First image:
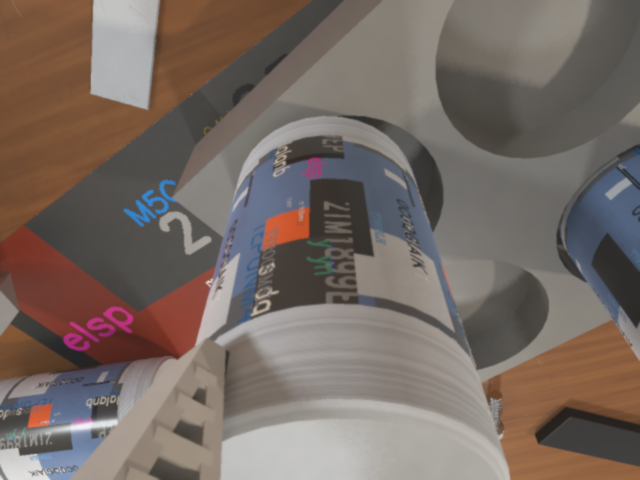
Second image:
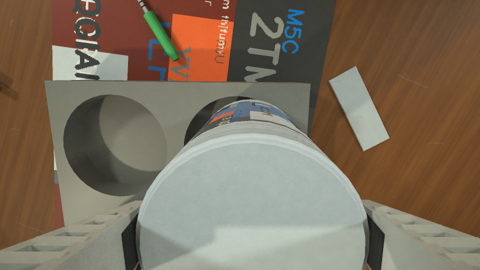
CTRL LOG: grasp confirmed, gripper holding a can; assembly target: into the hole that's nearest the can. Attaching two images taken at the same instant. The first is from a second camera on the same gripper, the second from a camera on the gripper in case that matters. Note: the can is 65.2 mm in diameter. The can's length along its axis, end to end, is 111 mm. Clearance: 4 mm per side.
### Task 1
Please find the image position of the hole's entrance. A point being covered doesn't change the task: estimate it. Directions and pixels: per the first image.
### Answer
[346, 207]
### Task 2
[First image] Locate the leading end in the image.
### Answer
[326, 197]
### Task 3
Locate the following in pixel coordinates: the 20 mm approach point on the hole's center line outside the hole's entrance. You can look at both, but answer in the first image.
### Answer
[349, 238]
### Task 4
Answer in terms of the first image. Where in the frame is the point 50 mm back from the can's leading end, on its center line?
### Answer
[328, 289]
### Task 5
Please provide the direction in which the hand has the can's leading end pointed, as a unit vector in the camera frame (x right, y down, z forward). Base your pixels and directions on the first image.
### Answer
[-0.01, -0.60, 0.80]
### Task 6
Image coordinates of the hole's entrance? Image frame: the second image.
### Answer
[236, 149]
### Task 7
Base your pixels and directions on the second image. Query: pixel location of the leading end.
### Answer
[249, 147]
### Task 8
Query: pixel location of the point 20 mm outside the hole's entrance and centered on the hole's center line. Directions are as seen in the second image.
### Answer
[235, 158]
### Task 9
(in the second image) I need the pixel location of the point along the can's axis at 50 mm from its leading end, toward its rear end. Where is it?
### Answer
[250, 173]
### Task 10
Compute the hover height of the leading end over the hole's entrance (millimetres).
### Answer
1 mm
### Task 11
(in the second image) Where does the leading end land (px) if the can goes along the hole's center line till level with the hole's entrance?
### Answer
[249, 146]
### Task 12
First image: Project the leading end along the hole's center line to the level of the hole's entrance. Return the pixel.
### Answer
[326, 196]
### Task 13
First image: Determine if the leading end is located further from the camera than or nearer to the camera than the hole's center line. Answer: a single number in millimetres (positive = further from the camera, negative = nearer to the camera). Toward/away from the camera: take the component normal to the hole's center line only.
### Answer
-6
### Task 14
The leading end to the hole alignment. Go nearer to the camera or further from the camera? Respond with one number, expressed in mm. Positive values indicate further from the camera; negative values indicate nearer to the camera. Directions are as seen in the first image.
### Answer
6
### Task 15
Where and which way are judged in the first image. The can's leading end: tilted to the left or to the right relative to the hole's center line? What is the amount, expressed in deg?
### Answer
0°
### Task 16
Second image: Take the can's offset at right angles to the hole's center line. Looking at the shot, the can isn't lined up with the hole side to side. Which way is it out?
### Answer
Right
